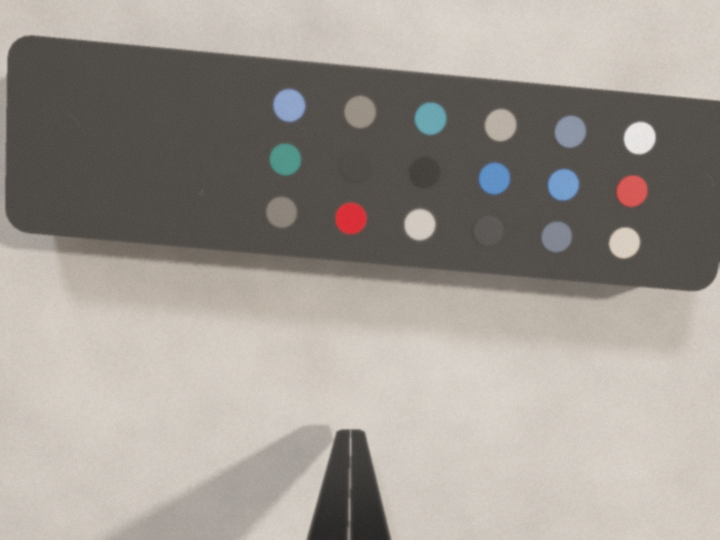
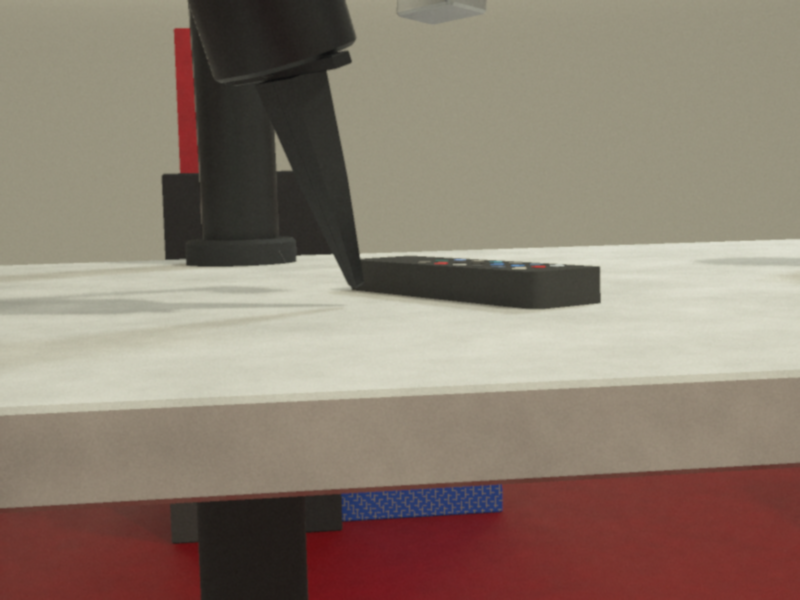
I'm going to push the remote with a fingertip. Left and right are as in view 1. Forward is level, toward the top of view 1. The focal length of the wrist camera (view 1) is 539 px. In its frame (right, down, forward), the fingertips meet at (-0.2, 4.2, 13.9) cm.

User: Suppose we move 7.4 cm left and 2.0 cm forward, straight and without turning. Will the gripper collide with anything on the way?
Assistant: No.

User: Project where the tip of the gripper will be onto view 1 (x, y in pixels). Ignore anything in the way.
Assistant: (55, 360)
